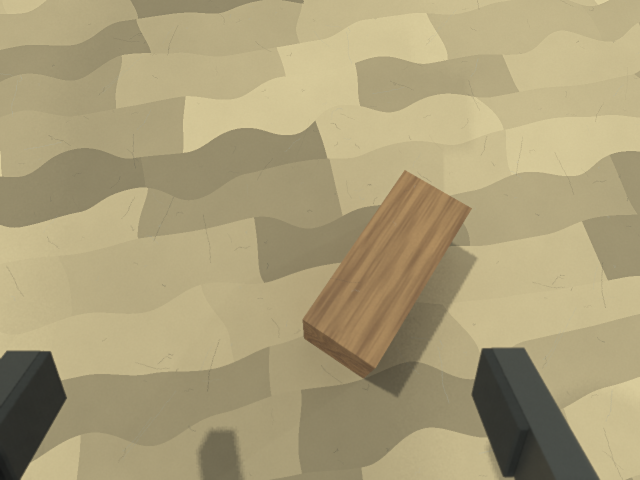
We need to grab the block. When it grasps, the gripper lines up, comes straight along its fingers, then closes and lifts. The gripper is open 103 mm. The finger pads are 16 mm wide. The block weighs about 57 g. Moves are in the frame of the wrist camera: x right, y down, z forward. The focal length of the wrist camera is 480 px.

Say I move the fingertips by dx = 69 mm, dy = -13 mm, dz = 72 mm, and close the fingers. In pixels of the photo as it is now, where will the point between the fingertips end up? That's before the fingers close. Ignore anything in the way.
[462, 289]

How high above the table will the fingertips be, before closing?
30 mm

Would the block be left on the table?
Yes

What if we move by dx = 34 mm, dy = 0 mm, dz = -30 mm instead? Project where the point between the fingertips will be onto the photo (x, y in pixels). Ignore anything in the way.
[433, 416]

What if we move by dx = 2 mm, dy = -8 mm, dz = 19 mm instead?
[284, 325]

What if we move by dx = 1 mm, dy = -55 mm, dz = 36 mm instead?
[285, 171]

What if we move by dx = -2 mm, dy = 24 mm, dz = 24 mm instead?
[271, 431]
